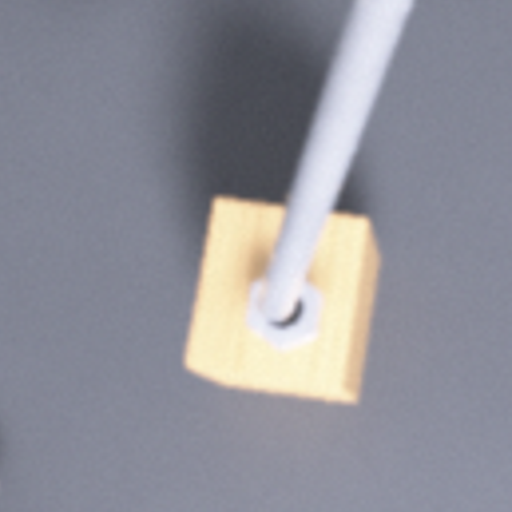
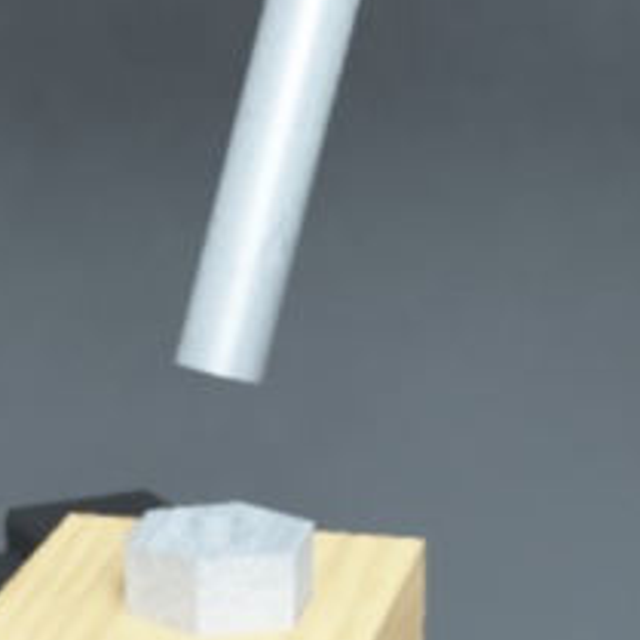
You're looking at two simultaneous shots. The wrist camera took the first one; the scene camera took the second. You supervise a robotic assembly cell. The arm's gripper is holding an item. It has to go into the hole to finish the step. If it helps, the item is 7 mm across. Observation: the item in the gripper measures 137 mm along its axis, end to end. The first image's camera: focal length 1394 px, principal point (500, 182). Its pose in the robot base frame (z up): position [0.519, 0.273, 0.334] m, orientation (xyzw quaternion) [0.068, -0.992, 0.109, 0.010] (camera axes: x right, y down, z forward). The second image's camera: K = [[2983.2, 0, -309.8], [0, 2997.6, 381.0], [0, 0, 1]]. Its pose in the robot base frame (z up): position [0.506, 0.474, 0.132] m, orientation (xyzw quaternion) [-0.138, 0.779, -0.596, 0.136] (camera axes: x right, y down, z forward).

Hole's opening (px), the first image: (283, 308)
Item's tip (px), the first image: (274, 303)
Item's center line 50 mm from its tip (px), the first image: (312, 195)
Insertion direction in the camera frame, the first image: [-0.04, 0.21, 0.98]
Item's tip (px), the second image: (217, 372)
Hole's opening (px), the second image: (219, 531)
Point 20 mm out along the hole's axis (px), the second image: (219, 291)
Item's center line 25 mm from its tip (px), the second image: (295, 66)
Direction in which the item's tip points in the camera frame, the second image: [-0.23, 0.97, 0.09]
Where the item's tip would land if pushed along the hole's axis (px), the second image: (218, 534)
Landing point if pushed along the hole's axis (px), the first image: (283, 312)

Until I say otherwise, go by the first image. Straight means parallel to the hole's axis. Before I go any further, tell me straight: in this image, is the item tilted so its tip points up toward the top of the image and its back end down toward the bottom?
No

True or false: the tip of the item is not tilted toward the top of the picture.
True

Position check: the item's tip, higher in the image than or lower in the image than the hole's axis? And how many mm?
Lower, 0.8 mm

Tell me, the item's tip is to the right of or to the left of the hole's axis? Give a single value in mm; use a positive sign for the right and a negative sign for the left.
0.0

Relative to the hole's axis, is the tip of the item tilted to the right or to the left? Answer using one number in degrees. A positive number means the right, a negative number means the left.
-13.1

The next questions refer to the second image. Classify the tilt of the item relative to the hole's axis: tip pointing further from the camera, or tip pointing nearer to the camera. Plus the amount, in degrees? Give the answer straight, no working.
Nearer, 12.0 degrees
